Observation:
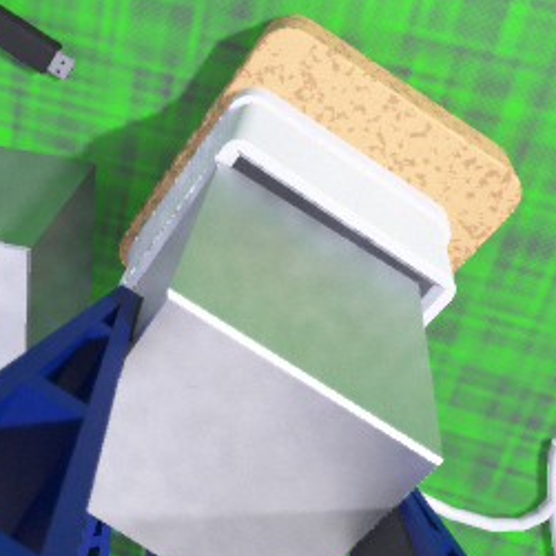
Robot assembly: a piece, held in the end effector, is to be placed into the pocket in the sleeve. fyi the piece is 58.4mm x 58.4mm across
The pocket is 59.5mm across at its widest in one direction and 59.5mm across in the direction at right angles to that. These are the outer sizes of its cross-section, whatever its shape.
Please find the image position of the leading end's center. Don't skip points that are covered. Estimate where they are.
[259, 298]
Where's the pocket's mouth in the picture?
[271, 302]
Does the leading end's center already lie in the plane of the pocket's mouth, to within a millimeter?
yes
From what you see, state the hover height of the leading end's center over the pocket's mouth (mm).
0.1
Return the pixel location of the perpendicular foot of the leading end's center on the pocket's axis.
[271, 302]
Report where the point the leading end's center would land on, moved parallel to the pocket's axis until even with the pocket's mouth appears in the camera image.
[259, 298]
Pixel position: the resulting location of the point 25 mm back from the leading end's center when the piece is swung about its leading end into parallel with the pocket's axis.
[245, 366]
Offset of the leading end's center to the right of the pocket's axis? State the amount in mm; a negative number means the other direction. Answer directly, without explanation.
-3.2
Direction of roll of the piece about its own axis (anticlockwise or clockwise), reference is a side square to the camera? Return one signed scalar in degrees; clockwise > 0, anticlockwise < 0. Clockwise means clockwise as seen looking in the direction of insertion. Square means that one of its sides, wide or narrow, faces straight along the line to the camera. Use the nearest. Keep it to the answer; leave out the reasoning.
21.9
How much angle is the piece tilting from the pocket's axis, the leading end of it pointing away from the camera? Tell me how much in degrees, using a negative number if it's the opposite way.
0.0
